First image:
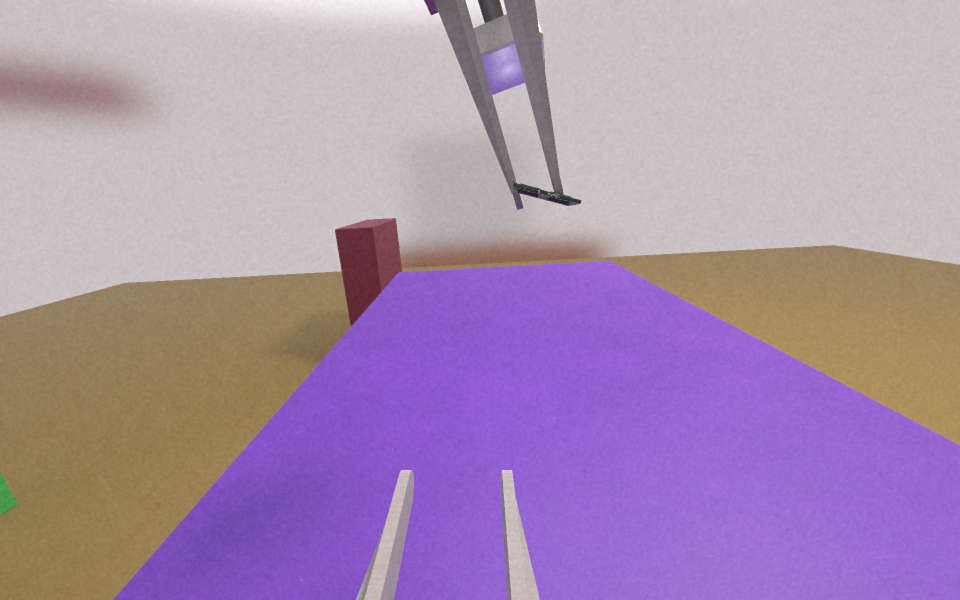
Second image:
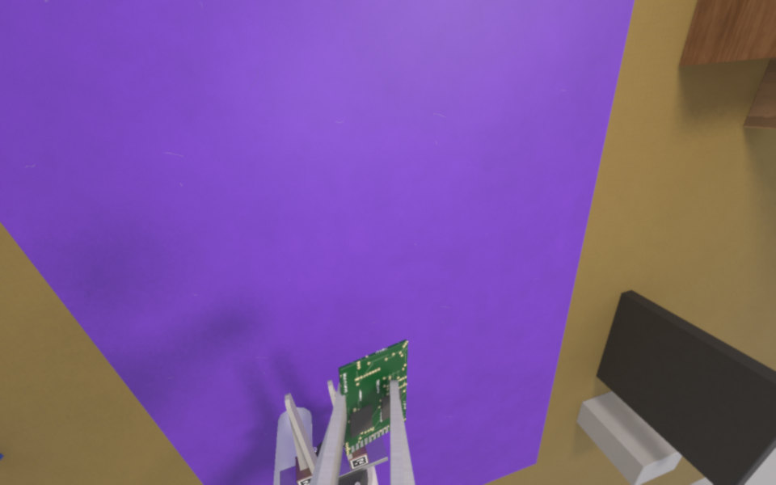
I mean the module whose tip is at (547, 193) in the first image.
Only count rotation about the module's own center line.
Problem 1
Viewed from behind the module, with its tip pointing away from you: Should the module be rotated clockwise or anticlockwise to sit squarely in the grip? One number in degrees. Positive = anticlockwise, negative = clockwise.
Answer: -32

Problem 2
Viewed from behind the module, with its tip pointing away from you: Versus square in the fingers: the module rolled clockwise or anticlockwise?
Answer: Anticlockwise

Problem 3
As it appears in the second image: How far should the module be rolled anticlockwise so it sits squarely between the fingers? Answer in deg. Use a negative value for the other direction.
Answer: -32

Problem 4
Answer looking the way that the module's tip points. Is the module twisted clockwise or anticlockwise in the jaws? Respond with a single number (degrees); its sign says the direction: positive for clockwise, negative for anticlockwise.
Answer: -32
